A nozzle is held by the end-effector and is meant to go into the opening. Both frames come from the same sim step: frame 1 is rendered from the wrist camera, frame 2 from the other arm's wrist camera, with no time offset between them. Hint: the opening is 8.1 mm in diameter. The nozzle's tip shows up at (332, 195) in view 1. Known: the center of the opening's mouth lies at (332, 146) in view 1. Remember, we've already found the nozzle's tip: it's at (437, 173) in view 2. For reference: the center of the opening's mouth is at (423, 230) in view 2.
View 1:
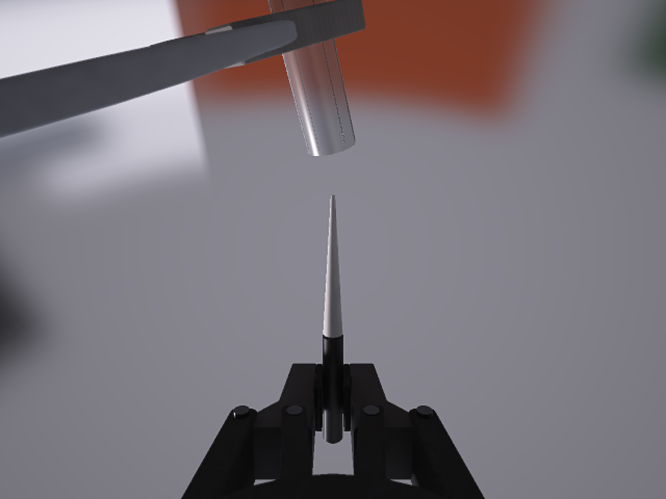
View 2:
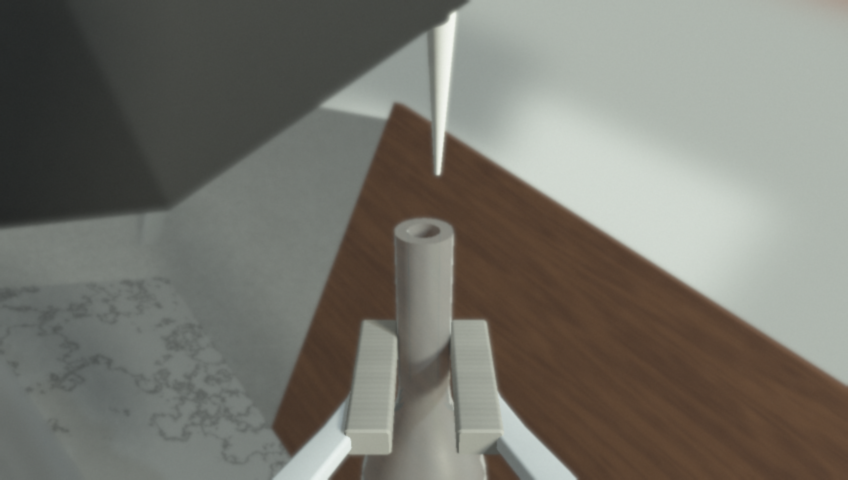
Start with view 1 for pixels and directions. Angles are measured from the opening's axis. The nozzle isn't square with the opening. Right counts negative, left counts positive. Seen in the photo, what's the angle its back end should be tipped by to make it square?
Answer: -14°
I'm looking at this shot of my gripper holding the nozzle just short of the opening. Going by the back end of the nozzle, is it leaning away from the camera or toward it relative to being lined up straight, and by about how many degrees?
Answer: Toward the camera, 14°
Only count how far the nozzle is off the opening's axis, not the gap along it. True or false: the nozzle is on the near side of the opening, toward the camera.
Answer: False
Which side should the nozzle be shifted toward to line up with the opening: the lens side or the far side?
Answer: the lens side
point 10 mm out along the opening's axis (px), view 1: (339, 177)
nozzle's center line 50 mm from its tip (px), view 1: (332, 338)
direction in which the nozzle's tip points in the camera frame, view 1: [0.00, -0.97, -0.25]
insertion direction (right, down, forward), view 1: [-0.23, -0.85, -0.48]
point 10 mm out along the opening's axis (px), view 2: (423, 192)
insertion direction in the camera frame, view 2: [0.00, 0.89, 0.45]
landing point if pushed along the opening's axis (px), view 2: (436, 233)
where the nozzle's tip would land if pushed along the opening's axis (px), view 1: (321, 148)
